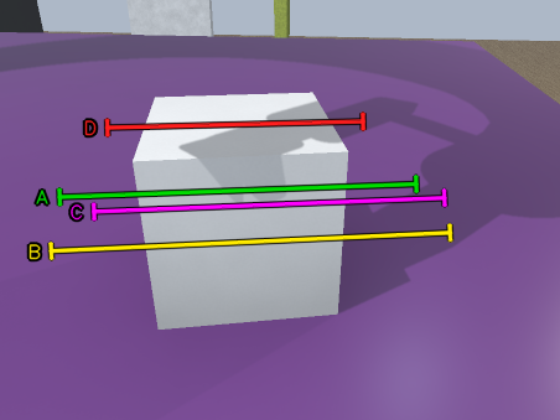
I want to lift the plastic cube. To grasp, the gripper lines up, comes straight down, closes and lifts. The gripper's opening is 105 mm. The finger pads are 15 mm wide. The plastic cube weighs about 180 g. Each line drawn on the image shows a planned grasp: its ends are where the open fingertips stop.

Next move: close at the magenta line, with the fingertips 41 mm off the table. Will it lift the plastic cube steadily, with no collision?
Yes
